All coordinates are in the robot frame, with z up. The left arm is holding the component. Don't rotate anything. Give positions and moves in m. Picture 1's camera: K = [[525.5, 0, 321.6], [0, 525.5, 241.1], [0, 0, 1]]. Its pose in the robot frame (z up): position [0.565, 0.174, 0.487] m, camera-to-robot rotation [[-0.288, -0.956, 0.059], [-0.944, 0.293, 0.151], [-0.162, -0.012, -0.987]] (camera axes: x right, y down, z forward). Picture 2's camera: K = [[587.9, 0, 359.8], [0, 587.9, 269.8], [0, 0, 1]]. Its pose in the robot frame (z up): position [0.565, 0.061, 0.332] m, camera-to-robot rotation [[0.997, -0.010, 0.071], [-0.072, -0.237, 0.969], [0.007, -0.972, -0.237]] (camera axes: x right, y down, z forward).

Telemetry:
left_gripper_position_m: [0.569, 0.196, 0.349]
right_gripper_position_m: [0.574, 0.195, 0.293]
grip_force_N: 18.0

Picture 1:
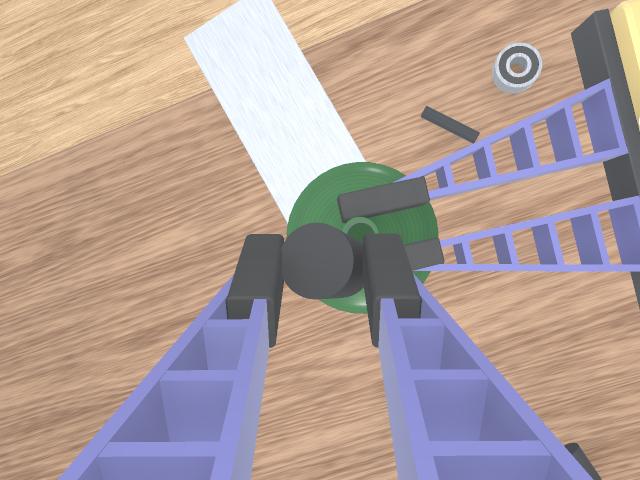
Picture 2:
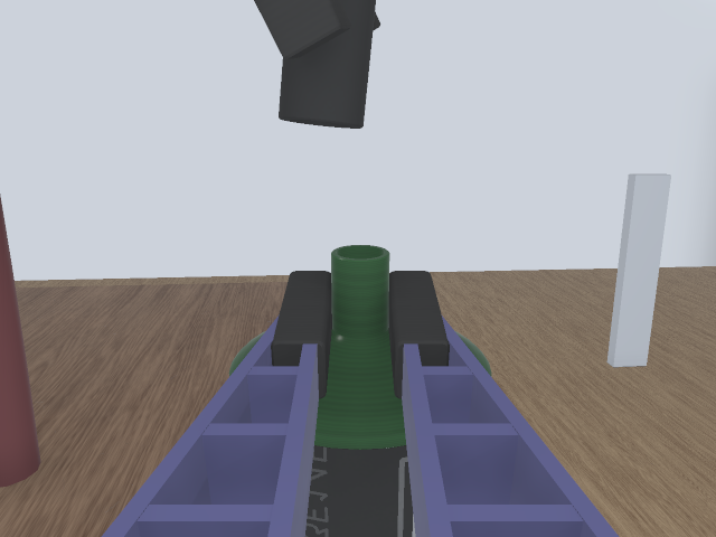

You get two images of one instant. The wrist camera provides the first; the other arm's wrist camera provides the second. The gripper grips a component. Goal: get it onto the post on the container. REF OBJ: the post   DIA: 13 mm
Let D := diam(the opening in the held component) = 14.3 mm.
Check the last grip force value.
18.0 N
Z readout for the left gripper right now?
0.349
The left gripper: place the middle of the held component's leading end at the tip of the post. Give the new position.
[0.577, 0.190, 0.321]
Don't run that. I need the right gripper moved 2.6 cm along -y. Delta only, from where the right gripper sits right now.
[0.000, -0.026, 0.000]
